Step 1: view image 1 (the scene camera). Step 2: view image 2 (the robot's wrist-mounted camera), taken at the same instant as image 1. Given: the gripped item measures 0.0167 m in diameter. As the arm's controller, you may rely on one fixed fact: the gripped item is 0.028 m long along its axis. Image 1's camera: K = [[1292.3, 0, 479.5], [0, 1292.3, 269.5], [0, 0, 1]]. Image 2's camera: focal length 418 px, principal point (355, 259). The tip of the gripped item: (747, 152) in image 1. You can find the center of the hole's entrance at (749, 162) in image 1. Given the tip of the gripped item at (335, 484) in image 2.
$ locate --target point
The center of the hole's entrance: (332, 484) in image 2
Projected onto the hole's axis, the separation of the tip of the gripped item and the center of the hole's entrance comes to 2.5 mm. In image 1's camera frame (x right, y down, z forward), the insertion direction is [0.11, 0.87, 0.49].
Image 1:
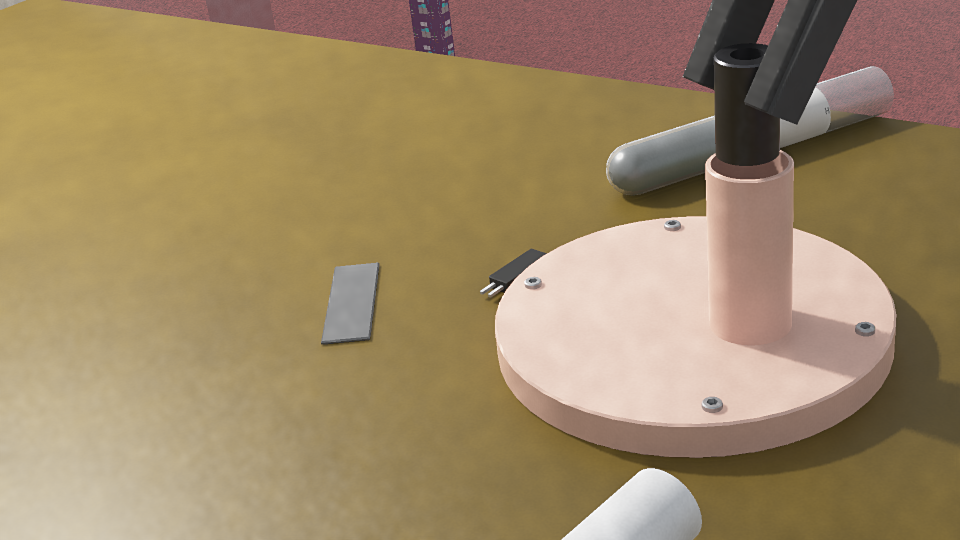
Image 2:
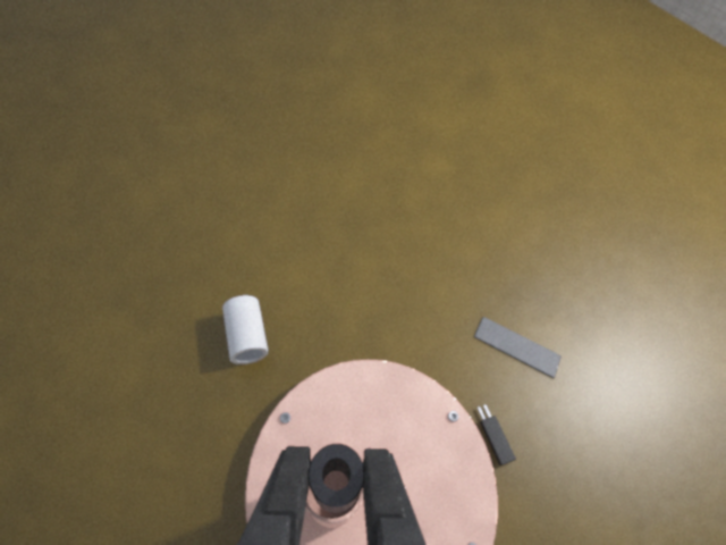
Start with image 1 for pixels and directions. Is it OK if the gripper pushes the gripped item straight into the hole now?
Yes. It's lined up and straight, so push it straight in.
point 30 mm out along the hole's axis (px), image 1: (748, 55)
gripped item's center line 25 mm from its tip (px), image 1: (746, 63)
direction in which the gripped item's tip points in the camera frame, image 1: [0.11, 0.87, 0.49]
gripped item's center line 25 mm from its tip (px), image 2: (336, 474)
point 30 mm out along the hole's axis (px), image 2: (332, 472)
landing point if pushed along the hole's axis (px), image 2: (335, 485)
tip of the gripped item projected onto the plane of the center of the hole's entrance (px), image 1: (747, 161)
